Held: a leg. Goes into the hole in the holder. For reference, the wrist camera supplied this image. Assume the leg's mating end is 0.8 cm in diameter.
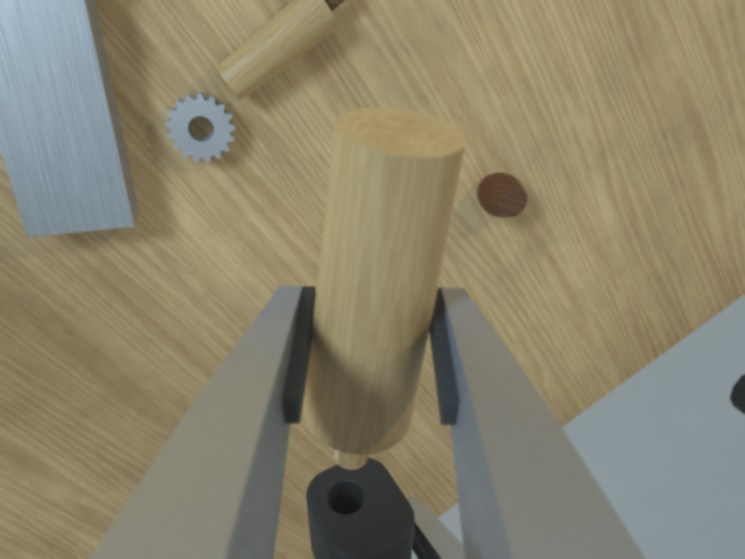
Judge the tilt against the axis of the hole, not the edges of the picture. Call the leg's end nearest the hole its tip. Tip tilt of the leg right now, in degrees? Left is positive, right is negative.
+6°
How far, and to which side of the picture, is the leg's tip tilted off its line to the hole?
6° to the left
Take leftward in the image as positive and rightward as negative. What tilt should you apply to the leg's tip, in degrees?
-6°
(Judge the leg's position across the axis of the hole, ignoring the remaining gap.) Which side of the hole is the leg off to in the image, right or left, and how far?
Right, 1 mm
